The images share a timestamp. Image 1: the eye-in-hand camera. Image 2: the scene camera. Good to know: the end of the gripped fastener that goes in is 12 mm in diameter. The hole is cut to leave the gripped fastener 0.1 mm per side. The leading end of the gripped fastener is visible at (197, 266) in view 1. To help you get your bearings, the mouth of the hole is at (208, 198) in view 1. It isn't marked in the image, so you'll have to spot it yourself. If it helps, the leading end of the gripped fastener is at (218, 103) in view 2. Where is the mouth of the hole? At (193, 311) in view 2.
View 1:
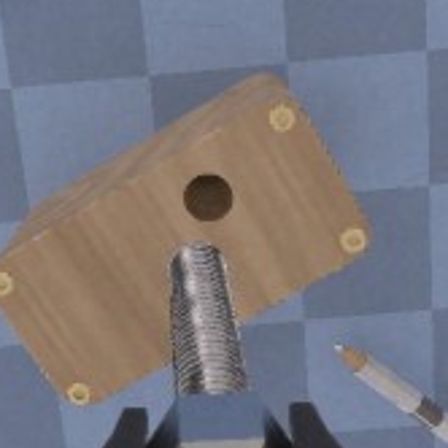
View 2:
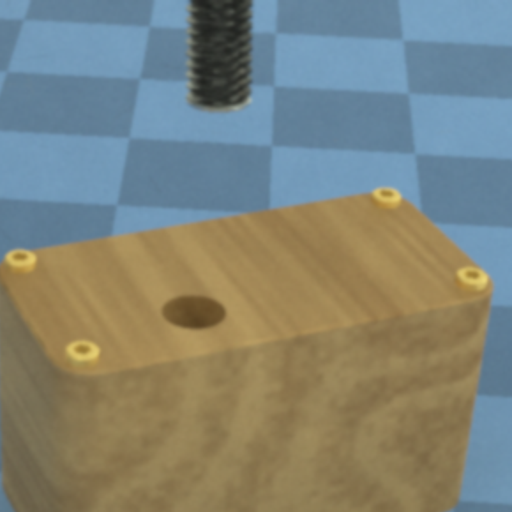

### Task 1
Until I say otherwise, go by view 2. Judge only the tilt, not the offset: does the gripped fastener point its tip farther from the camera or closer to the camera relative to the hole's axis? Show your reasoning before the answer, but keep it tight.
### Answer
If it were straight, the gripped fastener would be seen about 65° from end-on
It's seen about 74° from end-on
Its tail end leans 74 - 65 = 9° farther from the camera, so its tip points closer to the camera
Final answer: closer
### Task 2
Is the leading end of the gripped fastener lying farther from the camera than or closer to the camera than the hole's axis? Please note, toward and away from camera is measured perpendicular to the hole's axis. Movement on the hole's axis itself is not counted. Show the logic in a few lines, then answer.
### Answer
View 2: tip at (218, 103), hole at (193, 311)
View 1: tip at (197, 266), hole at (208, 198)
Let g be the gap along the axis, d the offset away from view 2's camera, and s the offset to the right in view 2
s ≈ 2.7 mm
In view 2 it looks 36.9 mm out along the axis: 0.85 g + 0.52 d = 36.9
In view 1 it looks 13.8 mm out along the axis: 0.26 g + 0.96 d + 0.09 s = 13.8
Solving: g = 41.7 mm, d = 2.8 mm
Final answer: farther
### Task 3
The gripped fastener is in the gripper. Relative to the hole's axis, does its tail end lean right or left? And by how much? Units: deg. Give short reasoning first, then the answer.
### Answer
Tip at (218, 103)
10 mm back along its center line: (219, 47)
If it were straight, that would be at (221, 49)
The difference has a component of 2.4 px left
At about 5.75 px/mm, that's 2.4 / 5.75 = 0.4 mm
Its tail end leans asin(0.4 / 10) = 2° that way, so its tip points right
Final answer: 2° left
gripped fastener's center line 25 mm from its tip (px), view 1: (205, 333)
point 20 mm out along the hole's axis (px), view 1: (208, 221)
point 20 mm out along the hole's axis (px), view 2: (198, 218)
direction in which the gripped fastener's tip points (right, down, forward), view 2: [0.01, 0.88, 0.47]
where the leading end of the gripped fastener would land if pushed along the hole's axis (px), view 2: (208, 304)
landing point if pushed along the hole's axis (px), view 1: (198, 210)
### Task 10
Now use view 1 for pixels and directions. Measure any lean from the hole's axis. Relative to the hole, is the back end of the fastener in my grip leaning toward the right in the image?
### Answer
Yes
